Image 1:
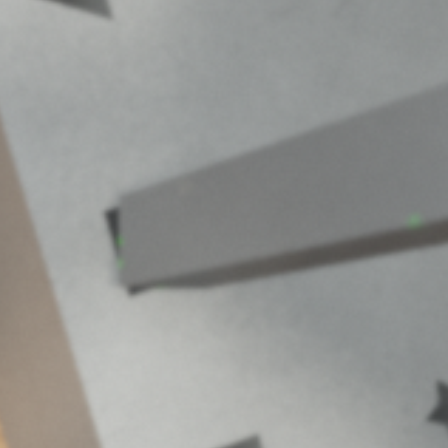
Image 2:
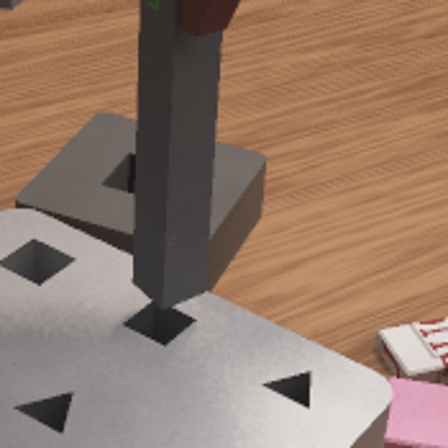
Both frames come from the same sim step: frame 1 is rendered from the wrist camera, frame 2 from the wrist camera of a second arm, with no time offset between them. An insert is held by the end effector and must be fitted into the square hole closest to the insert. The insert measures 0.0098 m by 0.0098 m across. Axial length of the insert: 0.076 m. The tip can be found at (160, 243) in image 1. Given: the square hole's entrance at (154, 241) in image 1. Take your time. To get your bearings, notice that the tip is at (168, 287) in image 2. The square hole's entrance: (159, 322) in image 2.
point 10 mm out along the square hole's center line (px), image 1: (197, 230)
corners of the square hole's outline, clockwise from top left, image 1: (102, 211), (180, 186), (205, 271), (129, 297)
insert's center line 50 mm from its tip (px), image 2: (180, 47)
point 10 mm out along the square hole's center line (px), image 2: (161, 279)
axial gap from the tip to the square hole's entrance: 6 mm
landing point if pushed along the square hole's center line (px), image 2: (167, 314)
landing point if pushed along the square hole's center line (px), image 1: (134, 250)

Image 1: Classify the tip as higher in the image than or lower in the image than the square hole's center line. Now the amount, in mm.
0 mm

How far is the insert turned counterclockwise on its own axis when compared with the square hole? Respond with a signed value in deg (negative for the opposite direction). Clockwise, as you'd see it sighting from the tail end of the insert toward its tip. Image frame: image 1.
-18

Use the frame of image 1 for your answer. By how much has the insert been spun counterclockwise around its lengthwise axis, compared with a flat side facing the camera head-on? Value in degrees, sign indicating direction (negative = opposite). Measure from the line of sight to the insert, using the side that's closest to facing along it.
-15

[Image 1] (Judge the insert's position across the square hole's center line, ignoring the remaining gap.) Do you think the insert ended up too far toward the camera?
Yes

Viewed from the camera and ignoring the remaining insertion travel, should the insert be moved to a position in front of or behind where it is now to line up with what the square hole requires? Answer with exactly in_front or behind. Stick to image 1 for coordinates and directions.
behind
